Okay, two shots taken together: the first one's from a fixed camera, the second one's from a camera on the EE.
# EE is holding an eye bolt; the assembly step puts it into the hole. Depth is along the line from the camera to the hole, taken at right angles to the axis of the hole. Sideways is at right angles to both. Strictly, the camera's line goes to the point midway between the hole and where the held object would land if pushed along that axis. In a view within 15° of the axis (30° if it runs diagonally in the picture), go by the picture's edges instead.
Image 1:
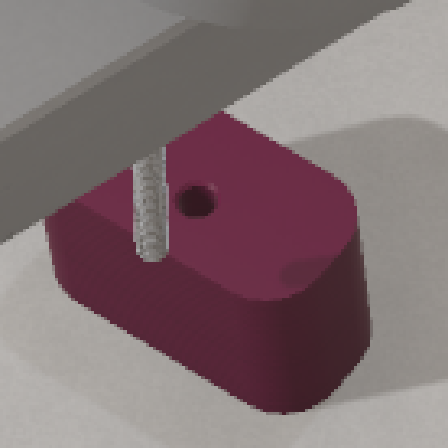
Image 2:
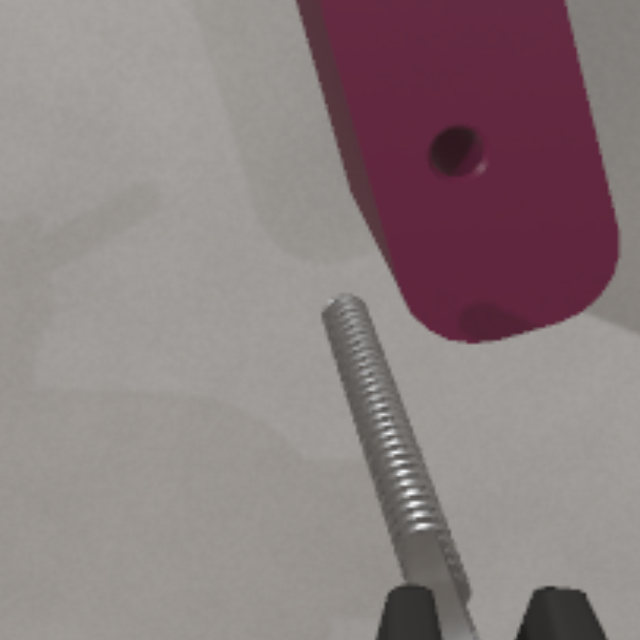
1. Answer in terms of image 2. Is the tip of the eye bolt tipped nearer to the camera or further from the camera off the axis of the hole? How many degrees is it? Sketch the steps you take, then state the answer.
Tip at [344, 312]
30 mm back along its center line: [431, 568]
If it were straight, that would be at [428, 523]
The difference has a component of 44.3 px further from the camera
At about 13.59 px/mm, that's 44.3 / 13.59 = 3.3 mm
Its tail end leans asin(3.3 / 30) = 6° that way, so its tip points nearer to the camera
So: 6° nearer
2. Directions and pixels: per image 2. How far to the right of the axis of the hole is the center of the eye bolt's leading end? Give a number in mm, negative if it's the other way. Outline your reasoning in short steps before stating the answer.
Tip at [344, 312], hole at [458, 154]
Gap along the axis ≈ 11.8 mm
Pushed straight in, it lands at [321, 255]
Its miss has a component of 169.5 px to the left
Scale that way ≈ 11.04 px/mm
Offset = 169.5 / 11.04 = 15.4 mm
So: -15.4
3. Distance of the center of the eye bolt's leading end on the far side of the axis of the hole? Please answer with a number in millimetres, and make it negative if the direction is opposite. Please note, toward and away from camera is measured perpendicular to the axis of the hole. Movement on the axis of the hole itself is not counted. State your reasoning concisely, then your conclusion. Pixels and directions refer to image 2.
Image 2: tip at [344, 312], hole at [458, 154]
Image 1: tip at [152, 248], hole at [197, 199]
Let g be the gap along the axis, d the offset away from image 2's camera, and s the offset to the right in image 2
s ≈ -15.4 mm
In image 2 it looks 5.3 mm out along the axis: 0.42 g + 0.9 d + 0.12 s = 5.3
In image 1 it looks -4.8 mm out along the axis: 0.58 g - 0.45 d + 0.68 s = -4.8
Solving: g = 11.7 mm, d = 2.5 mm
So: 2.5
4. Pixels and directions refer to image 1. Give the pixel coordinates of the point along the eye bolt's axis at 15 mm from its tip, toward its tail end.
[149, 185]
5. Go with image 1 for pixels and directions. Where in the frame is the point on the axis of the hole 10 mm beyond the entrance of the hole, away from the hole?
[189, 152]
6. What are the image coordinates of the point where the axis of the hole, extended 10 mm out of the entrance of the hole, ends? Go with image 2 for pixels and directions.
[489, 195]
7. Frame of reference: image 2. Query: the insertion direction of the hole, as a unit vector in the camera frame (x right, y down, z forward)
[-0.01, -0.26, 0.97]
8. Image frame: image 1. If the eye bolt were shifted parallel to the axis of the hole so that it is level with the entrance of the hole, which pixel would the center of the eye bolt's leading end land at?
[162, 303]
